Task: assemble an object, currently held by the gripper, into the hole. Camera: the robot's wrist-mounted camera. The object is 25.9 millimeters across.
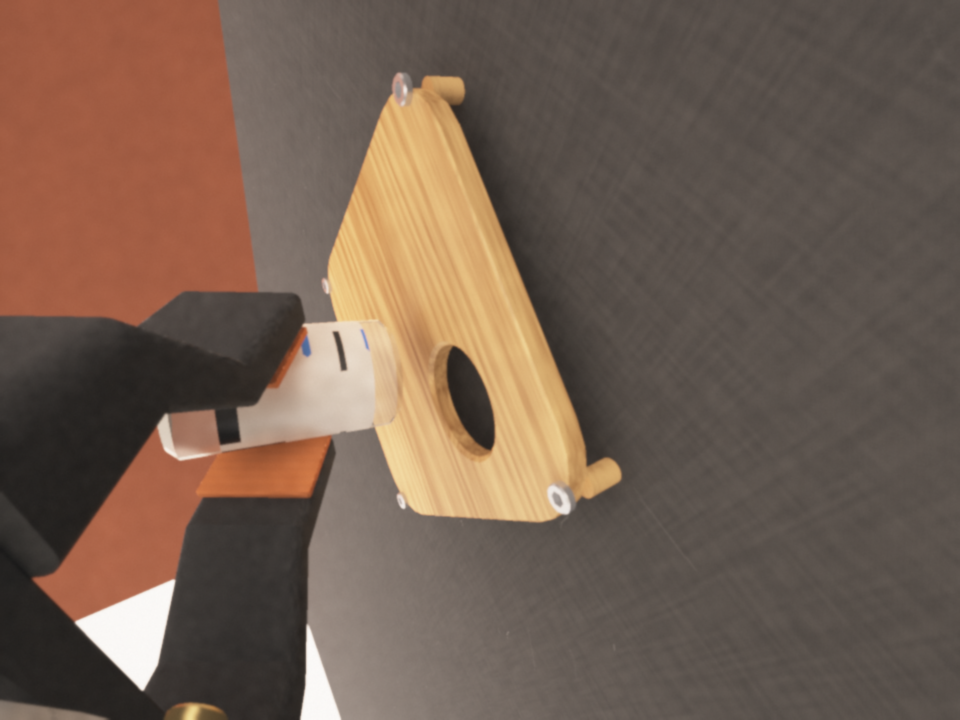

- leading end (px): (388, 371)
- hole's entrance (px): (458, 402)
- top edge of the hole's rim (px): (440, 346)
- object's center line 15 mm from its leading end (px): (326, 378)
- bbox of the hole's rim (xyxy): [430, 345, 492, 458]
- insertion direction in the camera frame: [0.83, -0.26, 0.50]

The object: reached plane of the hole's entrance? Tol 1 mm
no
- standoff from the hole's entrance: 9.3 mm
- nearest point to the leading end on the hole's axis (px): (423, 415)

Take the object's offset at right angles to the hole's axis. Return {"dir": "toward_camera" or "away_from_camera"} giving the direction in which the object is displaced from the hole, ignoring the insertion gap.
{"dir": "away_from_camera"}

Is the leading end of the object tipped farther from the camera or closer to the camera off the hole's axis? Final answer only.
closer

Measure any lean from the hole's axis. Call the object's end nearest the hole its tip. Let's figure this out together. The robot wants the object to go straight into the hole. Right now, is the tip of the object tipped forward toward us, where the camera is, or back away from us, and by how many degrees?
Forward toward us, 2 degrees.

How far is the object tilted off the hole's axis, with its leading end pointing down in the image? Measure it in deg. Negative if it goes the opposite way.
+10

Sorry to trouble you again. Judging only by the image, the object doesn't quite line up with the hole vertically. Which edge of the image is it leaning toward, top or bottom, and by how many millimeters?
Top, 12.3 mm

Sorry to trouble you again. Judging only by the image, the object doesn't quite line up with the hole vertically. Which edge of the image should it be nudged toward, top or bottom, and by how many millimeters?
Bottom, 12.3 mm
